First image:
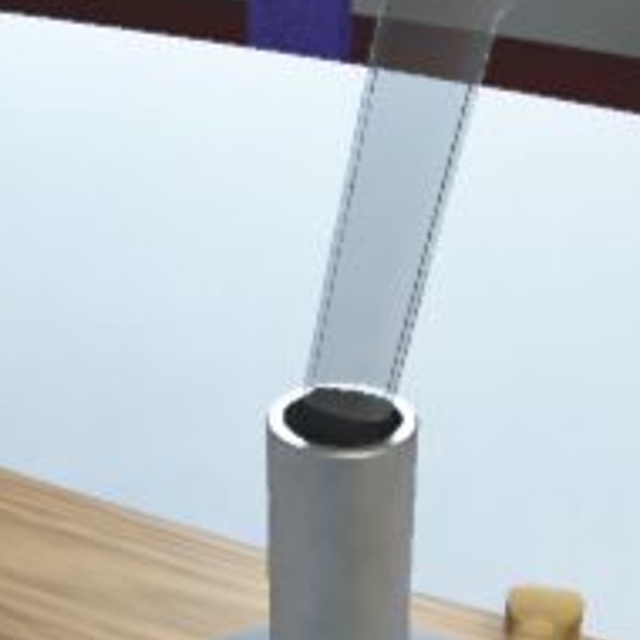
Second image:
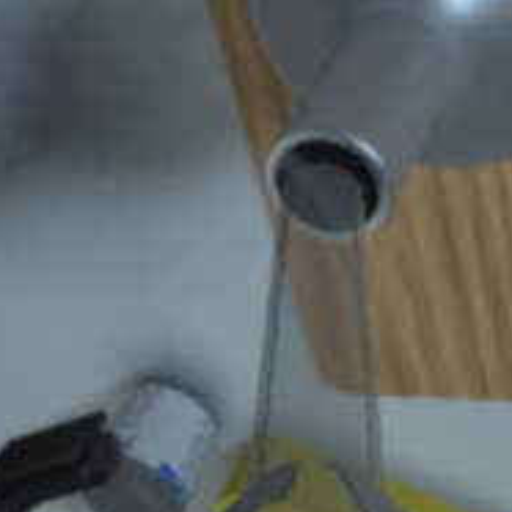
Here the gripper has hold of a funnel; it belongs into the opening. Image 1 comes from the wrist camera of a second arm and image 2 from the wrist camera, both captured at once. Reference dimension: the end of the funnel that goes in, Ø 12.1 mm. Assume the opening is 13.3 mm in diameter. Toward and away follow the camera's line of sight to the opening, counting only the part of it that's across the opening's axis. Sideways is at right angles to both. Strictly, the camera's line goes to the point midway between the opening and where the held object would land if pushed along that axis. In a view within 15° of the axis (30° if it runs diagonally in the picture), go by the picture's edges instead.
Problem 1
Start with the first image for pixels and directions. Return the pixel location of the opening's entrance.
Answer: (342, 417)

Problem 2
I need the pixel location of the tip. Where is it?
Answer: (345, 405)

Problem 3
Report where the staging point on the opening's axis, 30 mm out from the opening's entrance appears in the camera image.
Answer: (348, 148)

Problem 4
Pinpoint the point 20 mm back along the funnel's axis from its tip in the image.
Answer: (388, 224)

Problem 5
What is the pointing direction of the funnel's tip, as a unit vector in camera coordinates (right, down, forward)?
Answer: [-0.23, 0.96, 0.15]

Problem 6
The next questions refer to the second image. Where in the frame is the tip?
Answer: (321, 198)

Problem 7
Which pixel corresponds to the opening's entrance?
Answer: (326, 187)

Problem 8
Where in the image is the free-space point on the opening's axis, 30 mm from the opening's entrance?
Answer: (231, 360)

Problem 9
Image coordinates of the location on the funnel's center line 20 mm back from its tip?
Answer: (319, 316)

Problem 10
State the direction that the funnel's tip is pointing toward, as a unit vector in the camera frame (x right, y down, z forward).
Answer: [0.00, -0.44, 0.90]

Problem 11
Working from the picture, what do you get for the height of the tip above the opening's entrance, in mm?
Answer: 2

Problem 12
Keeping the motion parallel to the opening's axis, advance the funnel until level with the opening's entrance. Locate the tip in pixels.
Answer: (325, 190)

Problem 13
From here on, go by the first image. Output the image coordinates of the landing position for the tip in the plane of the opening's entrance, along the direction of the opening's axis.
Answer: (345, 418)

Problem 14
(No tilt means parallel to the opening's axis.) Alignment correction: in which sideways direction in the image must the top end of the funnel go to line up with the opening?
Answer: Left

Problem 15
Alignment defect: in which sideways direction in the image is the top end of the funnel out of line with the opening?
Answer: Right

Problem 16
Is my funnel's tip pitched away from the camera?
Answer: No.

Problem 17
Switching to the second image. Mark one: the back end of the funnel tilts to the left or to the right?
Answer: right
